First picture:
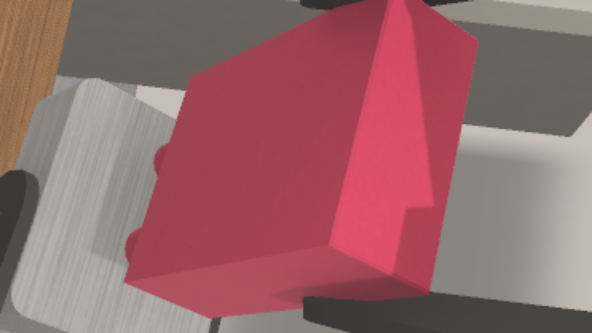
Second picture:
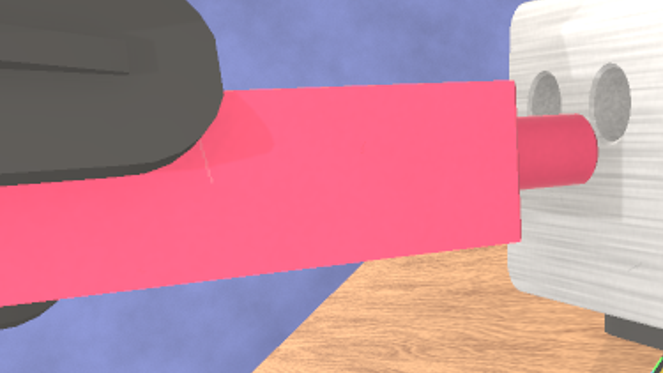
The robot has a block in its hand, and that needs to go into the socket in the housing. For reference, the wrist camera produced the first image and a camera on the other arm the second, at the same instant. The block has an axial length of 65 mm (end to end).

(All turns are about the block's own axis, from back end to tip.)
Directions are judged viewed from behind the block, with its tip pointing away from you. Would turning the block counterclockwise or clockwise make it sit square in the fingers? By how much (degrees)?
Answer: Counterclockwise, 26°

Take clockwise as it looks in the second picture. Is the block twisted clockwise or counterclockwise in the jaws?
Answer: Clockwise

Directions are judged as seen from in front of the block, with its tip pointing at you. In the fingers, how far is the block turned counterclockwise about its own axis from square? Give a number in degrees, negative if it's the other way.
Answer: 26

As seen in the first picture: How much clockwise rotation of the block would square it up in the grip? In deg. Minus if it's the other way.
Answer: -26
